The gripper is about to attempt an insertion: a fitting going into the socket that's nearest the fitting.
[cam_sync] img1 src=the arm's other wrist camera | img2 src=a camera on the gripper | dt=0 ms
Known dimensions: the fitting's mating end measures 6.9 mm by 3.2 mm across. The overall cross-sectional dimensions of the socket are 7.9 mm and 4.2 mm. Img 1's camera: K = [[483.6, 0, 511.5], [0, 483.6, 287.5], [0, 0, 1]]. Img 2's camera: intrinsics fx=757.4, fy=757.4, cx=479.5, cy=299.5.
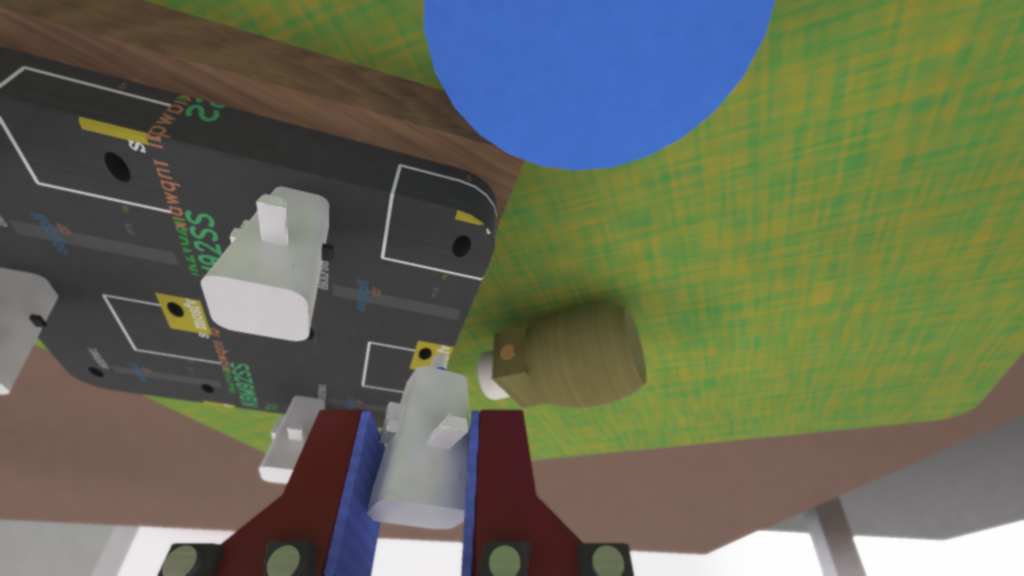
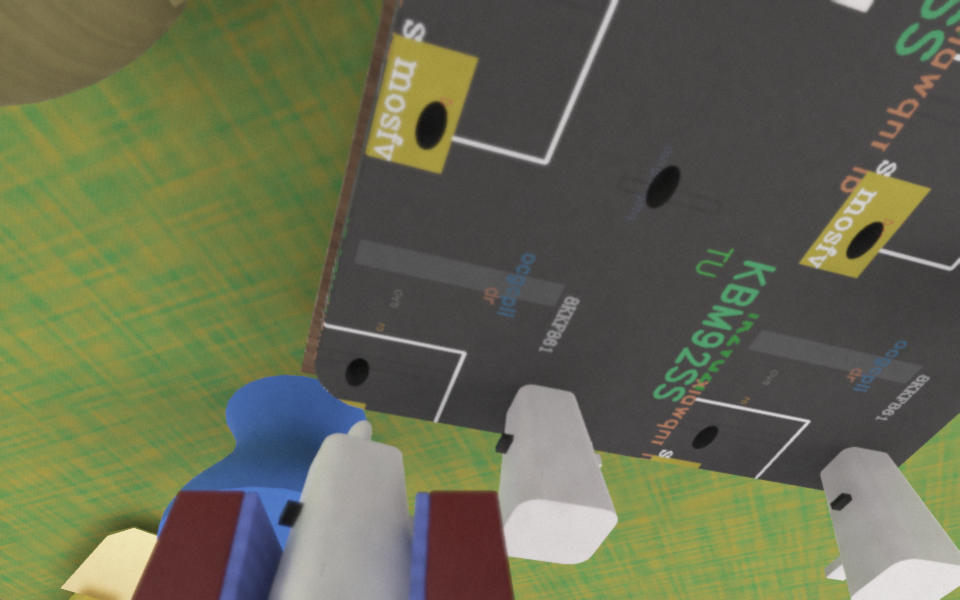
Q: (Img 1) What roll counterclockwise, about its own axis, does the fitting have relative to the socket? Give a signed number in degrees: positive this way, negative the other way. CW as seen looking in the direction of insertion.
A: -8
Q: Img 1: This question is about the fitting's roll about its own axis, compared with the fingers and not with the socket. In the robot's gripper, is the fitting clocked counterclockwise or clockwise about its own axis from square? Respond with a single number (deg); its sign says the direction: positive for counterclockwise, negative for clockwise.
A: -25
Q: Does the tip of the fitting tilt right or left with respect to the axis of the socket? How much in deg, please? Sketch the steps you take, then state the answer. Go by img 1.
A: Tip at [439, 360]
30 mm back along its center line: [419, 502]
If it were straight, that would be at [420, 501]
The difference has a component of 0.6 px left
At about 5.44 px/mm, that's 0.6 / 5.44 = 0.1 mm
Its tail end leans asin(0.1 / 30) = 0° that way
Final answer: 0 degrees
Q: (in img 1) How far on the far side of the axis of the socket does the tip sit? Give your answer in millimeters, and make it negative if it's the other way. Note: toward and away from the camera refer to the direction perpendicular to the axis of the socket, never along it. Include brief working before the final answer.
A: Img 1: tip at [439, 360], socket at [461, 246]
Img 2: tip at [358, 433], socket at [357, 372]
Let g be the gap along the axis, d the offset away from img 1's camera, and s the offset to the right in img 1
s ≈ -1.6 mm
In img 1 it looks 25.8 mm out along the axis: 0.73 g + 0.68 d + 0.01 s = 25.8
In img 2 it looks 8.9 mm out along the axis: 0.74 g - 0.67 d + 0.01 s = 8.9
Solving: g = 23.5 mm, d = 12.7 mm
Final answer: 12.7
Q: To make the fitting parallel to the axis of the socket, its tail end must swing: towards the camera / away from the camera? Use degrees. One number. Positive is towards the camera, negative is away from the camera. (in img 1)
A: 0
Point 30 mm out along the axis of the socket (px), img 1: [447, 358]
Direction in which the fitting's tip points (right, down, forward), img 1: [0.03, -0.79, 0.61]
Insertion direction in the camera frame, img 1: [0.03, -0.78, 0.62]
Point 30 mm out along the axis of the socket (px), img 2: [338, 518]
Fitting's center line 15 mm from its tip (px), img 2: [349, 523]
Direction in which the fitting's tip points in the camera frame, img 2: [-0.03, -0.66, 0.75]
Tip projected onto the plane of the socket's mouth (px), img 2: [371, 324]
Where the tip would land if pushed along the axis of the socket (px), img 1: [450, 279]
